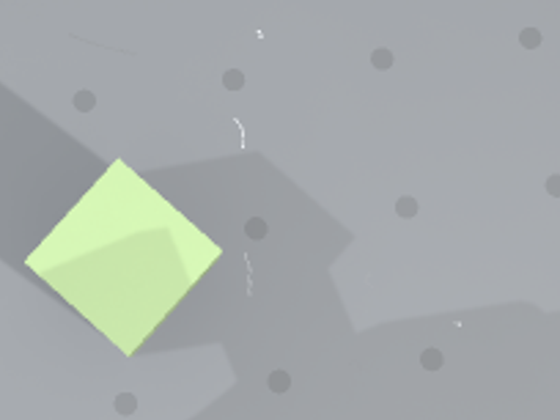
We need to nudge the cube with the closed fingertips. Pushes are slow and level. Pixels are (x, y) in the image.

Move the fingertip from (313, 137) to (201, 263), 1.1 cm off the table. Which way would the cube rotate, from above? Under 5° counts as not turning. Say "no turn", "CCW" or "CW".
CW
